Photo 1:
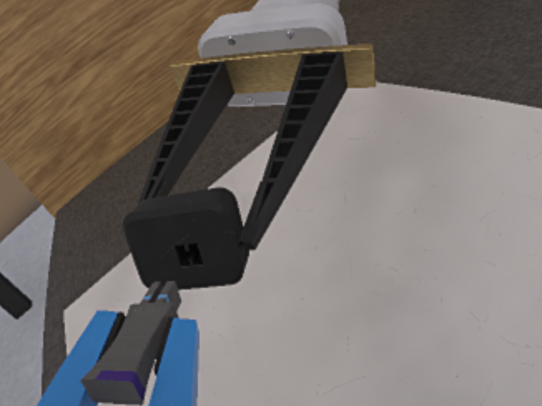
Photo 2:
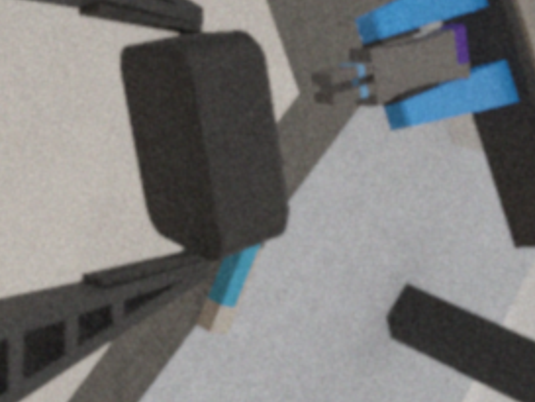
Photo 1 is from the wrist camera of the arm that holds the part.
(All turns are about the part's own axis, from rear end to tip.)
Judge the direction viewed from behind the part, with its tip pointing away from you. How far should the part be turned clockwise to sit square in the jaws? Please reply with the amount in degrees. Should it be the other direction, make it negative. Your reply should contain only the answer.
+12
